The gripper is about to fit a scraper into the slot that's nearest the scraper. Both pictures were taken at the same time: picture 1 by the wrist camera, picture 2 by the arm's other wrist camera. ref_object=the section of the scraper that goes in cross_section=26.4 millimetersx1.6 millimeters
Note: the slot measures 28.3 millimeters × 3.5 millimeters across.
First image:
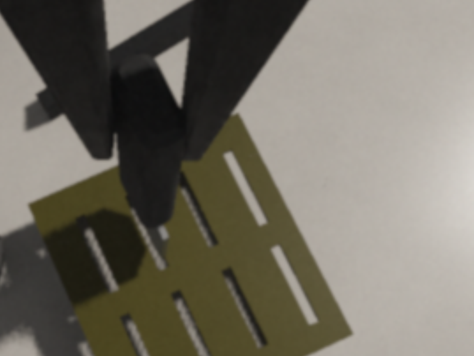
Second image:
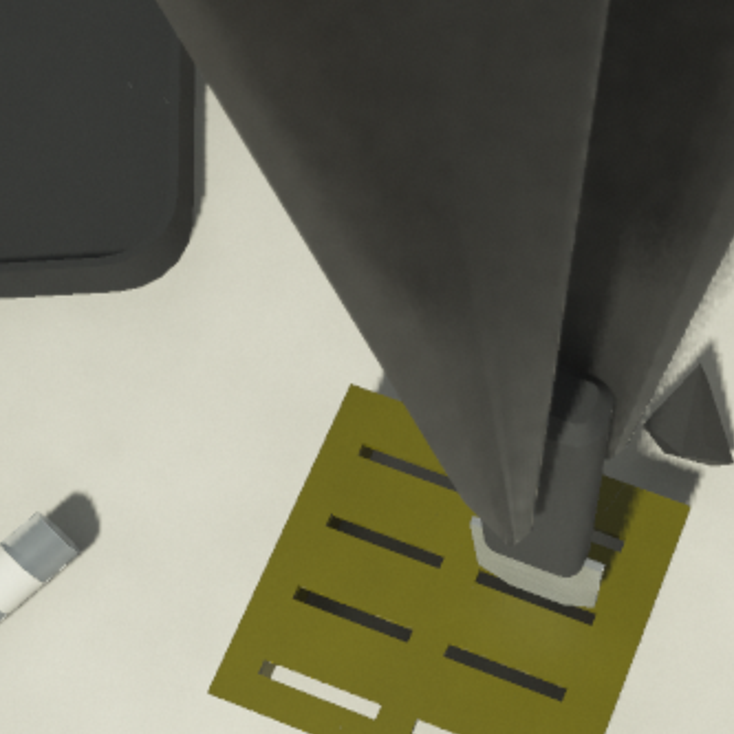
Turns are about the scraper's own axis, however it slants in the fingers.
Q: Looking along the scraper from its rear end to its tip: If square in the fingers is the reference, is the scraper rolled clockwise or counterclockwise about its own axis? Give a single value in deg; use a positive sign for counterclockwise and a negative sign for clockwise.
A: 25
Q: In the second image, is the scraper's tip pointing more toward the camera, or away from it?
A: Away
